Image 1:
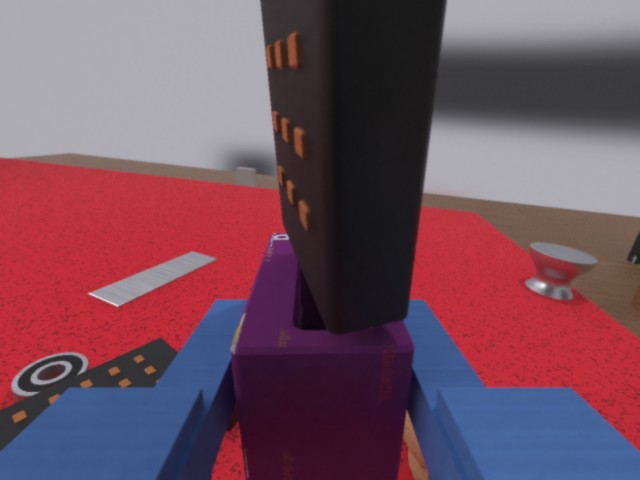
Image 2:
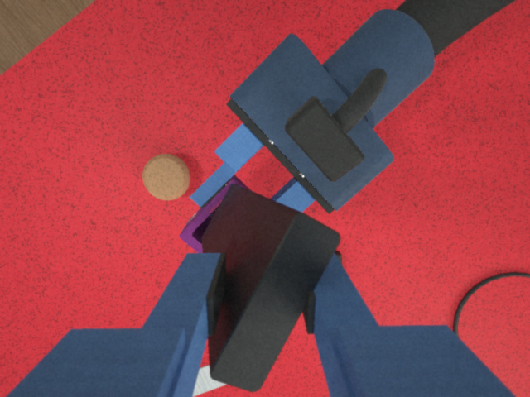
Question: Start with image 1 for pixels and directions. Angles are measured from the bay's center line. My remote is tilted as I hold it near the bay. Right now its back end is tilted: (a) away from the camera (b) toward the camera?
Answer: b
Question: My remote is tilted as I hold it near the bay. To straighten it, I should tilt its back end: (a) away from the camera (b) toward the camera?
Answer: a
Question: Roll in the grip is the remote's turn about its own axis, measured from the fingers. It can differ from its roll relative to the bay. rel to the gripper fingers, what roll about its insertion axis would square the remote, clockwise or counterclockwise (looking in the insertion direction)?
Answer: counterclockwise
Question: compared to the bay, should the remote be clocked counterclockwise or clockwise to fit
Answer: clockwise
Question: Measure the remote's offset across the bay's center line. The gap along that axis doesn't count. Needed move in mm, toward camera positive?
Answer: -6.0 mm
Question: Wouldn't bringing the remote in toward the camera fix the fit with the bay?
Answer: No
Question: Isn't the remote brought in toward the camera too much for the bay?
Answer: Yes
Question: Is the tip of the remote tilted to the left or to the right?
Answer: The tip is tilted to the right.
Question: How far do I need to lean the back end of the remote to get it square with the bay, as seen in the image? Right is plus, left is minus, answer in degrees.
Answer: 1.9°
